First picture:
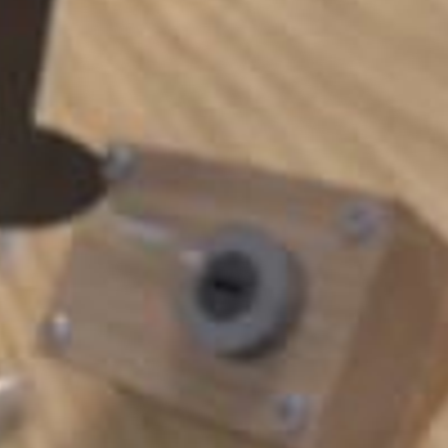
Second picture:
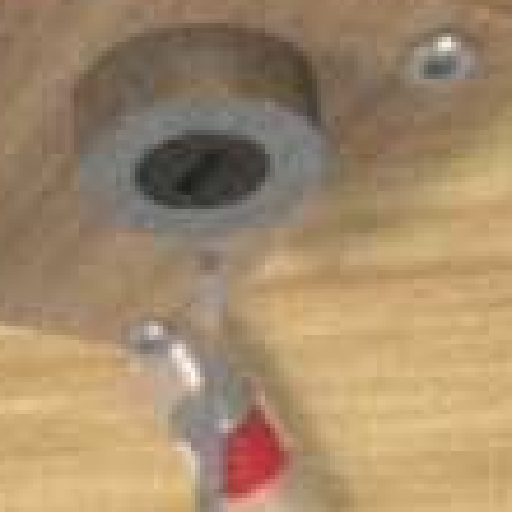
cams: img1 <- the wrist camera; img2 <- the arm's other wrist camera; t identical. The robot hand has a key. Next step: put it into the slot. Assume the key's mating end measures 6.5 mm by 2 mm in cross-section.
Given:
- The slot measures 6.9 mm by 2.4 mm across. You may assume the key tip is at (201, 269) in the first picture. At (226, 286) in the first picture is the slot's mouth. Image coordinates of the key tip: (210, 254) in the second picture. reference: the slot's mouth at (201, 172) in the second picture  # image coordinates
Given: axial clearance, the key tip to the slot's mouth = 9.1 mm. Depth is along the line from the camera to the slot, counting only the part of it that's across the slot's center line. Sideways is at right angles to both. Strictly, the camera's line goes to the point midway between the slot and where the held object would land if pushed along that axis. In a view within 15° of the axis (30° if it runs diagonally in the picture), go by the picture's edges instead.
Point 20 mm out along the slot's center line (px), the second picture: (222, 368)
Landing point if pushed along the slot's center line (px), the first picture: (230, 284)
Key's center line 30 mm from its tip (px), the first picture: (65, 201)
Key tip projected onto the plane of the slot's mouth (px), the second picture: (200, 167)
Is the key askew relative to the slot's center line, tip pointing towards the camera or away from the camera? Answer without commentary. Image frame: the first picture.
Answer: Towards
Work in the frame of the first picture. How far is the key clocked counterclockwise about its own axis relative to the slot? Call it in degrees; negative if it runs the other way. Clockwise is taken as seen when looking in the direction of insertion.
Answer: 30
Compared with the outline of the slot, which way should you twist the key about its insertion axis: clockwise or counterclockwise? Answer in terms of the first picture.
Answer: Twist it clockwise.
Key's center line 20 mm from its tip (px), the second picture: (208, 472)
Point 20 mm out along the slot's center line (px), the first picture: (159, 250)
